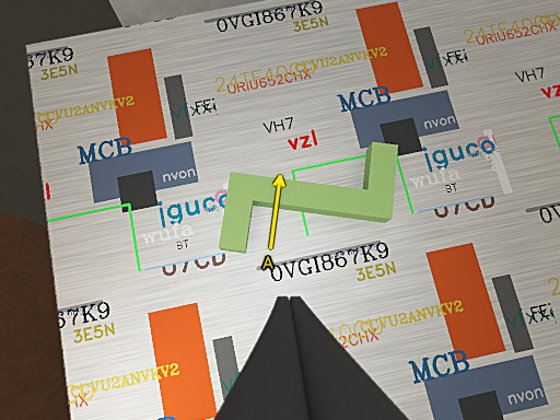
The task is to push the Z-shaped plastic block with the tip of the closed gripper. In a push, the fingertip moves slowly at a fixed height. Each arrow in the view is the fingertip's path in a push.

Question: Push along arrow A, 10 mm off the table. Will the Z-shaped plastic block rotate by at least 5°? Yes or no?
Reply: Yes
